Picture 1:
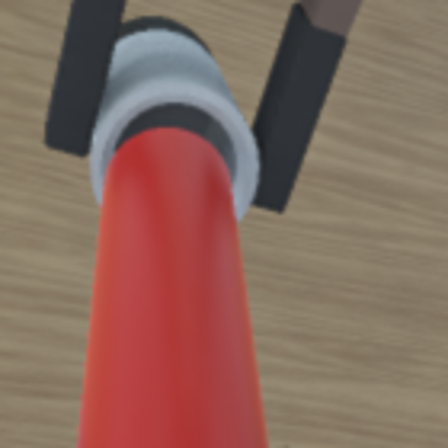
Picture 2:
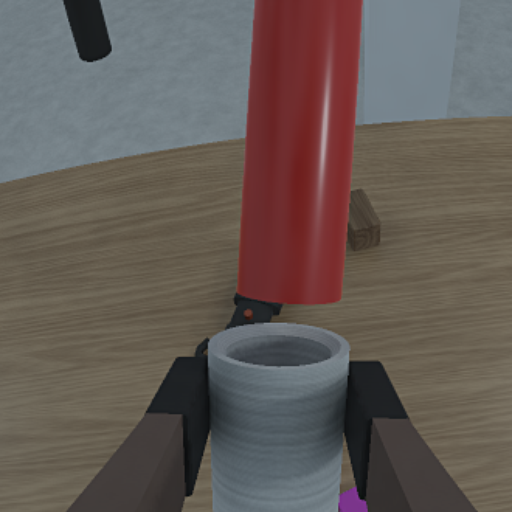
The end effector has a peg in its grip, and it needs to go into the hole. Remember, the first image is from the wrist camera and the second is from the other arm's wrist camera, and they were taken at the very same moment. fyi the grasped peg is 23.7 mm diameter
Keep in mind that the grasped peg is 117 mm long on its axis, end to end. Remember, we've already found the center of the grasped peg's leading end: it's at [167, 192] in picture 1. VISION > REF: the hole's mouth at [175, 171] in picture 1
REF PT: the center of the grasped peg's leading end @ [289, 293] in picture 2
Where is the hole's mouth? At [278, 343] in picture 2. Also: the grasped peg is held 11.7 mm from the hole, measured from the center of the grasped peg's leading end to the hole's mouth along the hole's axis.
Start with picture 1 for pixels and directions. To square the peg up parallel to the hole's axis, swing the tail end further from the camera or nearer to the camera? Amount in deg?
3° nearer
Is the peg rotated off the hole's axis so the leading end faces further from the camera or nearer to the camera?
Nearer
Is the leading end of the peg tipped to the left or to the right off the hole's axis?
Right
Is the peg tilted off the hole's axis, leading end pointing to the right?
Yes
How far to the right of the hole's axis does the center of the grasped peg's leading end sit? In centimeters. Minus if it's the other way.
-0.2
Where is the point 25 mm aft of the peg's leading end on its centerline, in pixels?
[169, 249]
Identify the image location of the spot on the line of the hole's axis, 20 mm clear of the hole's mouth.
[184, 204]
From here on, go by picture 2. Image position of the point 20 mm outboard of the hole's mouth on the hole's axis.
[280, 258]
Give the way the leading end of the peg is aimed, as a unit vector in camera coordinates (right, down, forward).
[-0.06, 0.95, 0.30]
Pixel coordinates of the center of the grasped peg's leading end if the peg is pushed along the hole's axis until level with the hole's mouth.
[288, 342]
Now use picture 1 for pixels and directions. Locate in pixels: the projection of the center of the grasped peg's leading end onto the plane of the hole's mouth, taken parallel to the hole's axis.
[163, 173]
